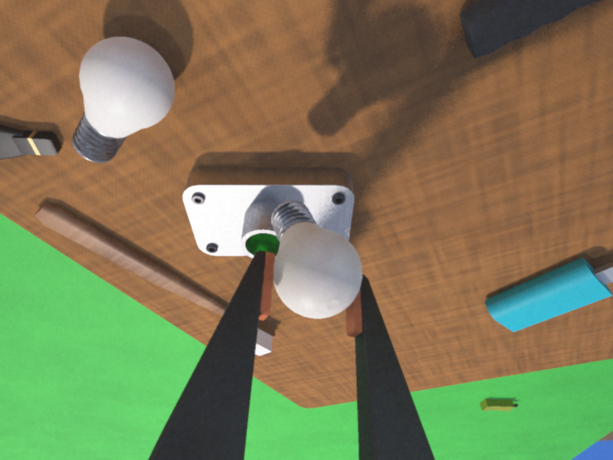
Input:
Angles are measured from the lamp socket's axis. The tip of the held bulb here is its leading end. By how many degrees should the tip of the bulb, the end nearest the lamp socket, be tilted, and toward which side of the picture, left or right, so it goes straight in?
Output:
15.9° to the right
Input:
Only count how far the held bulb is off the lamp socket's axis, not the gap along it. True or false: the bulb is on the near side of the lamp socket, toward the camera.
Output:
True
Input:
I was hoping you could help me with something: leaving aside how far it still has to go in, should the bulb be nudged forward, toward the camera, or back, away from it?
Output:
back
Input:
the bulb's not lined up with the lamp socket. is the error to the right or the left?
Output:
to the right
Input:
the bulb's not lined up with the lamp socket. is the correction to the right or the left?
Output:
to the left
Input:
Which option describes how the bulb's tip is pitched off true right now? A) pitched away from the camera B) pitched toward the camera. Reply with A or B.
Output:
A
